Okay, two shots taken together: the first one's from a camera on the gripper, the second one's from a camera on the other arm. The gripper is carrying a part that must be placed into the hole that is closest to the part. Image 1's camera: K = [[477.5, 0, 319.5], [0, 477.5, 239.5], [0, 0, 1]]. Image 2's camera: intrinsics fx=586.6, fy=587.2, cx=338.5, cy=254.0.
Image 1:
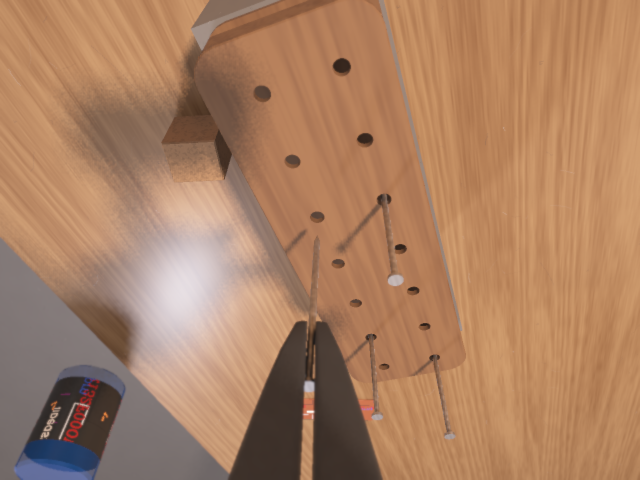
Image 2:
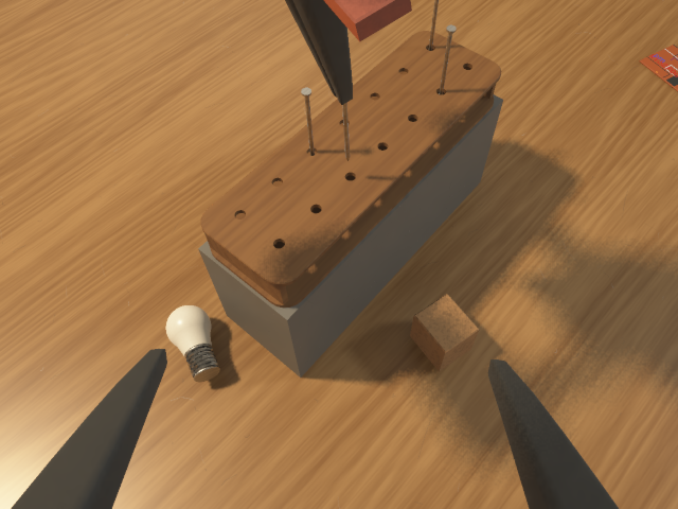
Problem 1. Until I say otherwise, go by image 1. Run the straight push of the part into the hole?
Not yet. Tilt the part's rear end 2° away from the camera, pivoting on its tip. Shift the part 1.0 mm away from the camera. Then slide it straight in.
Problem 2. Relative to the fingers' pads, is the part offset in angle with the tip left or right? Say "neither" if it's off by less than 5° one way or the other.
neither
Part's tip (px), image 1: x=317, y=235
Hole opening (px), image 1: x=317, y=217
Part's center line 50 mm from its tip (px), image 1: x=309, y=373
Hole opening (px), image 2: x=350, y=176
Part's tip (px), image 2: x=347, y=161
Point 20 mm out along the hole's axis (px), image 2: x=350, y=144
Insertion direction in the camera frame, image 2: [0.03, 0.53, 0.85]
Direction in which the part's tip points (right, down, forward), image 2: [0.05, 0.50, 0.87]
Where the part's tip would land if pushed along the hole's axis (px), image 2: x=348, y=177
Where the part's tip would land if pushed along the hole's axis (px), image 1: x=318, y=214
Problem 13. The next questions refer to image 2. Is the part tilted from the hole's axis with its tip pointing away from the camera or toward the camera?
Away
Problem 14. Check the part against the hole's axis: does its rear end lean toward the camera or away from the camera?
Toward
